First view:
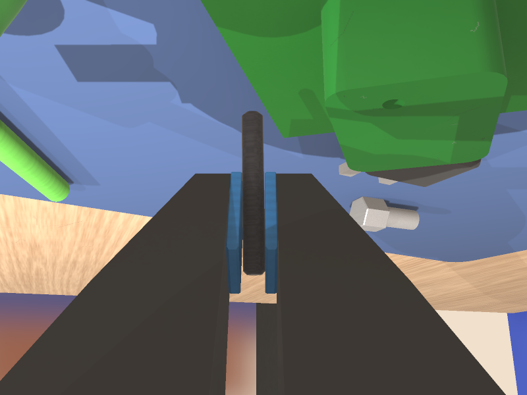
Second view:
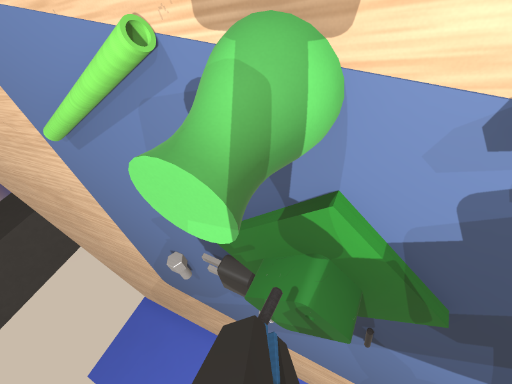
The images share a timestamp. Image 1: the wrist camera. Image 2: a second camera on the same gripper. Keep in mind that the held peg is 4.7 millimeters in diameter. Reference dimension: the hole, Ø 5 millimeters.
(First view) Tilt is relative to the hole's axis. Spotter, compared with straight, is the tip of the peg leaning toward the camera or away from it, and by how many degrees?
Toward the camera, 4°

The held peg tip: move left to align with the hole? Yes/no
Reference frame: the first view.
No

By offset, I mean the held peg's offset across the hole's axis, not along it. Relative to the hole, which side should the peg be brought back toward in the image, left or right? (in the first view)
Right

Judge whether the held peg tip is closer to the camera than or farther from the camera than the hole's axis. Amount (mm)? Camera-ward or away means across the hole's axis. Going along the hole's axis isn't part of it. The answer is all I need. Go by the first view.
Closer, 5 mm

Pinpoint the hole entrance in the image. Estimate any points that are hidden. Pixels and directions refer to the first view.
(393, 104)

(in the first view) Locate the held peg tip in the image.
(252, 113)

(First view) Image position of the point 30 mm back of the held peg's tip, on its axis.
(254, 247)

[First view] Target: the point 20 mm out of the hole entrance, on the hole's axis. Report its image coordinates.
(400, 188)

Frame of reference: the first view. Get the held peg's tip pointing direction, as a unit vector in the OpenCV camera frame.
[-0.02, -0.97, 0.23]

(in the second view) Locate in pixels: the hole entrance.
(309, 317)

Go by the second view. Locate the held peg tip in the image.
(278, 289)

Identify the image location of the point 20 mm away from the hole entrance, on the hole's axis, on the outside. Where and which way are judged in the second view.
(295, 362)

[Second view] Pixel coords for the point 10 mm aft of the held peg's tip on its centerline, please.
(267, 312)

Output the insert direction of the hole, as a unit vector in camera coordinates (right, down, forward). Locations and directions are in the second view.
[0.44, -0.71, 0.55]

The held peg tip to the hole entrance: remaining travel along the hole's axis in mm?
3 mm

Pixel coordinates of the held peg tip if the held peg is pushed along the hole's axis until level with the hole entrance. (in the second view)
(280, 283)

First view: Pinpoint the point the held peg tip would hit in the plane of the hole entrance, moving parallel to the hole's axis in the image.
(252, 102)
